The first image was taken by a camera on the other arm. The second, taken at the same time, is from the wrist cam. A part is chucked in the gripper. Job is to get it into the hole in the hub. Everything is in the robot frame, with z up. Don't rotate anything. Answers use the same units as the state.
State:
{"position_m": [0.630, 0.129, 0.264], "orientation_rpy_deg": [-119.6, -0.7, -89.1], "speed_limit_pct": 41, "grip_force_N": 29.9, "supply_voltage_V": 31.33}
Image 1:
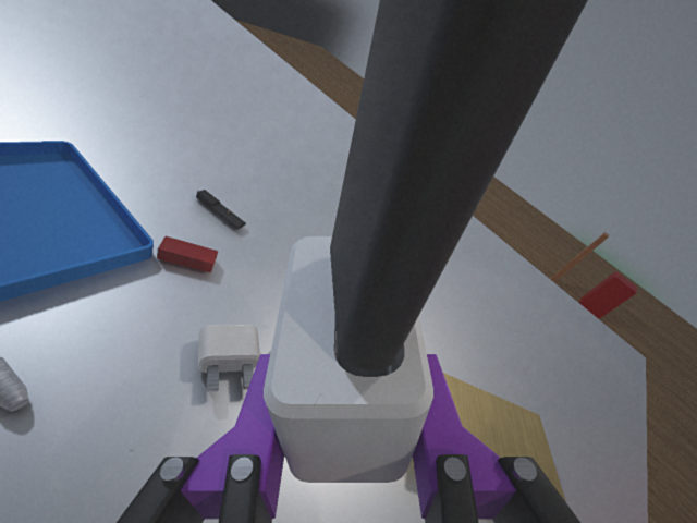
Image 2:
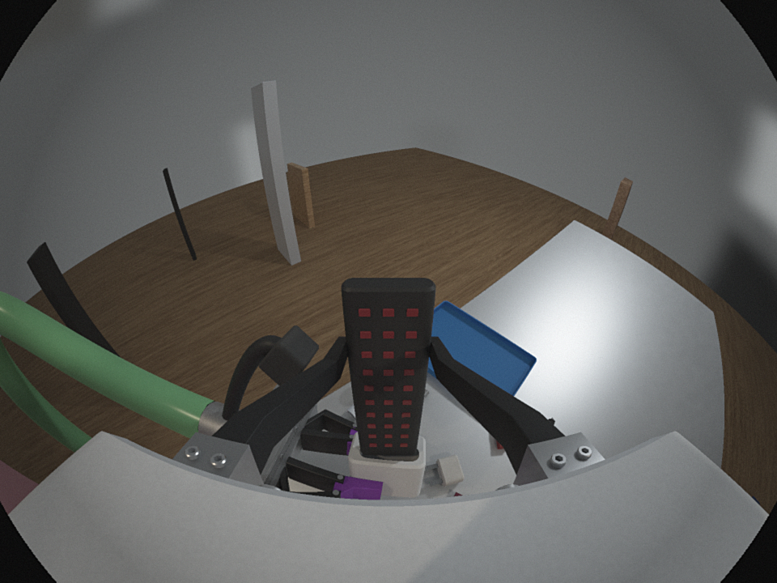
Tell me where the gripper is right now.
[0.630, 0.129, 0.264]
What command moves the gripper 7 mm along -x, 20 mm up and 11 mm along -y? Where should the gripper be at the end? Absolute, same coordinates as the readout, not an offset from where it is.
[0.623, 0.118, 0.284]
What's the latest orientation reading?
[-119.6, -0.7, -89.1]
